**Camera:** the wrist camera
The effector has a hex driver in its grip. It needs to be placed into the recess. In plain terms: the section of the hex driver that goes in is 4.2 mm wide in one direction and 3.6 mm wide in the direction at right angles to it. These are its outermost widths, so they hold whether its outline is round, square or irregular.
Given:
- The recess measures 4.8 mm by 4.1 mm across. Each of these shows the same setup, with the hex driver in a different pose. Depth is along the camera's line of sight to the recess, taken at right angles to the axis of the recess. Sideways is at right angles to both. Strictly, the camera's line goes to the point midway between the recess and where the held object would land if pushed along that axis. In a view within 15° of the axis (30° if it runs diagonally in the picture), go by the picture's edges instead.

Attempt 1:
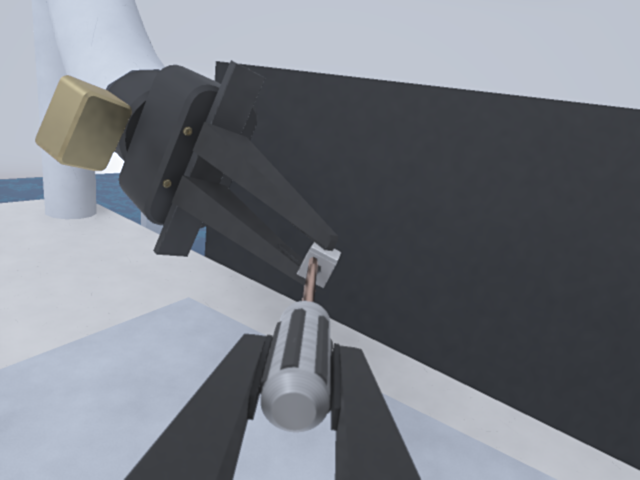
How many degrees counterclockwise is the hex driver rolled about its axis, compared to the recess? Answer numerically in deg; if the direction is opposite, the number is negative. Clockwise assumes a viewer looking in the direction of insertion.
-1
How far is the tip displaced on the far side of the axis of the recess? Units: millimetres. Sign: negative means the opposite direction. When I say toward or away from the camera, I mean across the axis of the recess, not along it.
-4
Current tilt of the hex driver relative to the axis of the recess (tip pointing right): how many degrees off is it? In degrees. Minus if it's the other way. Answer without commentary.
-7
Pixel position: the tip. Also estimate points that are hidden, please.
(313, 260)
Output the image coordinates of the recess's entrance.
(316, 269)
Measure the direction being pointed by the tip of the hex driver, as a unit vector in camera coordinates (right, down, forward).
[0.03, -0.28, 0.96]

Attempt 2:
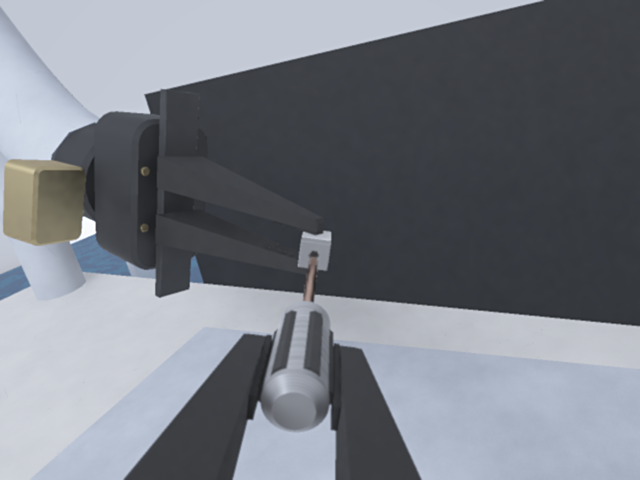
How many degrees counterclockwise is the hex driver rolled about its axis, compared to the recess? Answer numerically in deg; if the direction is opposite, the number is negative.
0
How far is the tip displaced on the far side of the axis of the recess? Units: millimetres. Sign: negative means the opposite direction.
0
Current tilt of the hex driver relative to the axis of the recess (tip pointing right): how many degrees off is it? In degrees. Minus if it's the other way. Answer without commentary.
0
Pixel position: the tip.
(313, 260)
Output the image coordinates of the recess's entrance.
(314, 255)
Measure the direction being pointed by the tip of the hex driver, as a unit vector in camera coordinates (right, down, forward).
[0.03, -0.28, 0.96]

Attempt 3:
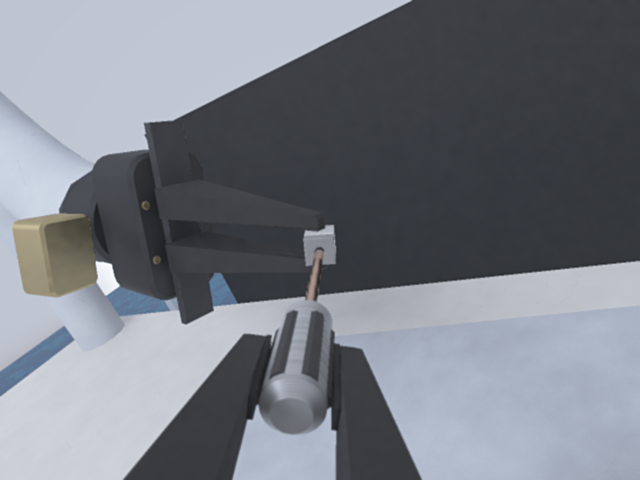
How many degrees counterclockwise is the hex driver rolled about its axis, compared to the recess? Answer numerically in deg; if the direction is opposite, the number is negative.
-12
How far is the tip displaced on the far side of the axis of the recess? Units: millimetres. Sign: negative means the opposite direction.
-1
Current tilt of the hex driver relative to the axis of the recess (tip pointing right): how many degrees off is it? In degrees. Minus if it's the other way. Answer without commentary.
1
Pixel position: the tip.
(319, 253)
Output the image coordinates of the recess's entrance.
(319, 251)
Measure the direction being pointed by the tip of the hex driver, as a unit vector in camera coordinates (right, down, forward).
[0.06, -0.32, 0.95]

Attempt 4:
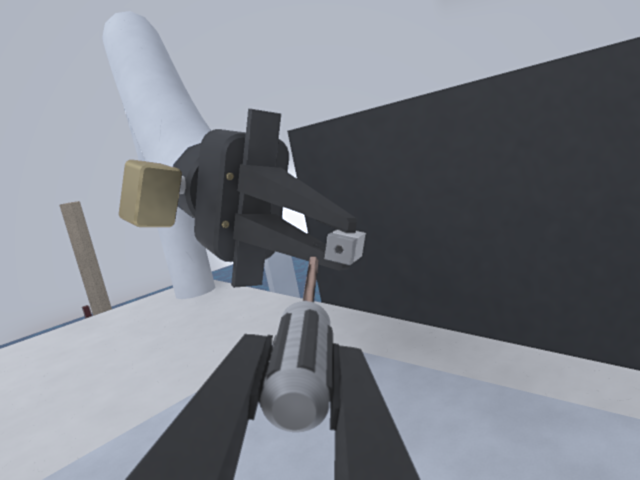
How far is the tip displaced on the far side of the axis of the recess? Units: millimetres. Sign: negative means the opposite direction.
2
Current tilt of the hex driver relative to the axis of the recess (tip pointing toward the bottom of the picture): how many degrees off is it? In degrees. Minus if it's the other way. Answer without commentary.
-15
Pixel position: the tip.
(313, 260)
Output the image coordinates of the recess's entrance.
(338, 249)
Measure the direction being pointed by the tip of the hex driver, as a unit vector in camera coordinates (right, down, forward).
[0.03, -0.28, 0.96]

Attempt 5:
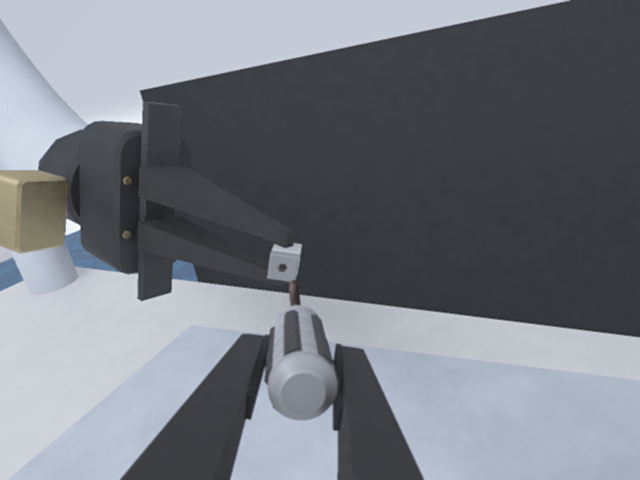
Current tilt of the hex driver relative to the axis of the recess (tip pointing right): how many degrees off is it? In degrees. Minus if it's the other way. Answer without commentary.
-4
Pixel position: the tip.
(293, 283)
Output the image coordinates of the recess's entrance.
(282, 268)
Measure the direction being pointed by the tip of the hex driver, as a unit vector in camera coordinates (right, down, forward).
[-0.08, -0.14, 0.99]

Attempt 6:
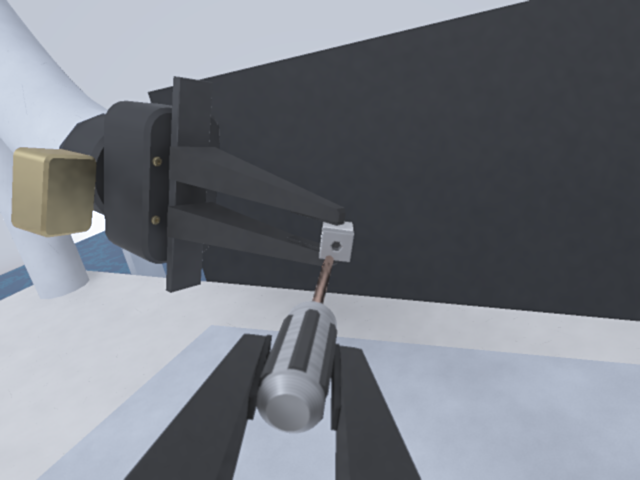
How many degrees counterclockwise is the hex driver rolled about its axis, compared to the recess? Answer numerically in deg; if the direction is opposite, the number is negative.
20
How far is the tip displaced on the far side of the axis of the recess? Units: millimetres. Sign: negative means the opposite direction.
6
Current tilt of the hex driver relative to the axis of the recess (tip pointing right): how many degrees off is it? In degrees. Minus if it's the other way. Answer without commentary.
5
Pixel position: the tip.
(329, 259)
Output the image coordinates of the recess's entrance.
(336, 246)
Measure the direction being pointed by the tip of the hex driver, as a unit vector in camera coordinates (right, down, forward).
[0.11, -0.29, 0.95]

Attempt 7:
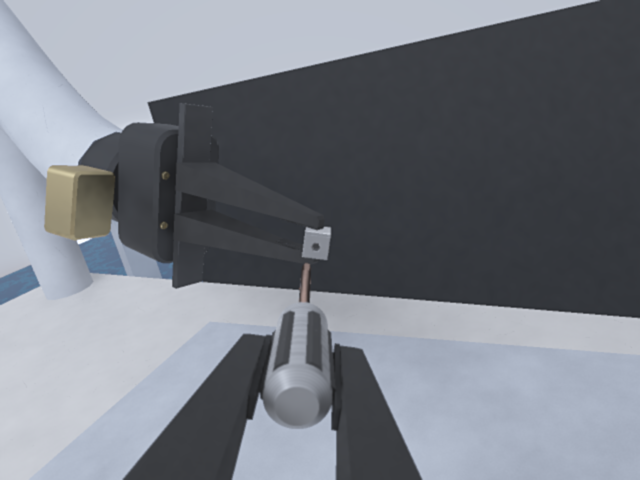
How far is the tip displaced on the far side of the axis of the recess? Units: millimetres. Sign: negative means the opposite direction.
-3
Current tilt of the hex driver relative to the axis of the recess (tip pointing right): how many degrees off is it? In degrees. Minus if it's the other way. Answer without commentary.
-1
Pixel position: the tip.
(306, 267)
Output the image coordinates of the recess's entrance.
(316, 247)
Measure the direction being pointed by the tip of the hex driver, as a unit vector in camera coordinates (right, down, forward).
[-0.01, -0.24, 0.97]

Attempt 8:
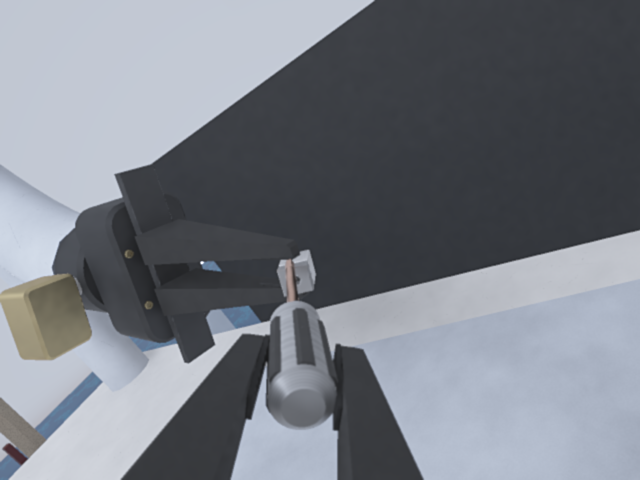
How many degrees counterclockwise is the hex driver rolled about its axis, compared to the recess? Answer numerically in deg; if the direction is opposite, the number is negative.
0
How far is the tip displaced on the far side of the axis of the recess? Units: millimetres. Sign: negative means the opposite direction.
-8
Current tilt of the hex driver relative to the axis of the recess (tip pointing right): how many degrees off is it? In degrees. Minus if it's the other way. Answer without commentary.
-7
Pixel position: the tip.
(289, 263)
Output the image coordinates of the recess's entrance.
(295, 281)
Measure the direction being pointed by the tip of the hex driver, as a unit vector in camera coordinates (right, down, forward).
[-0.09, -0.26, 0.96]
